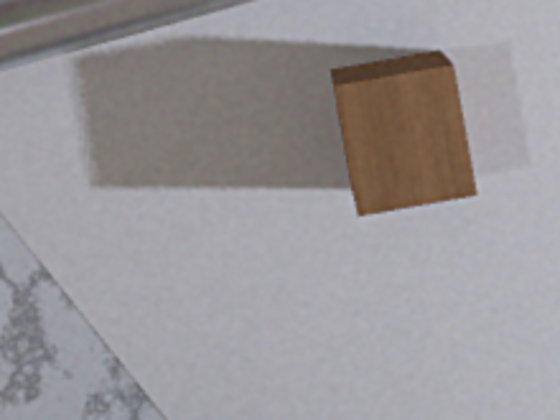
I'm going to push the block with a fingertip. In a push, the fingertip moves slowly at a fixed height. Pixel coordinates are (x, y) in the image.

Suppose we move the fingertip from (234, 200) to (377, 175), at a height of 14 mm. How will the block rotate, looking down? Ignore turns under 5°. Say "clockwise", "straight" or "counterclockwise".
counterclockwise
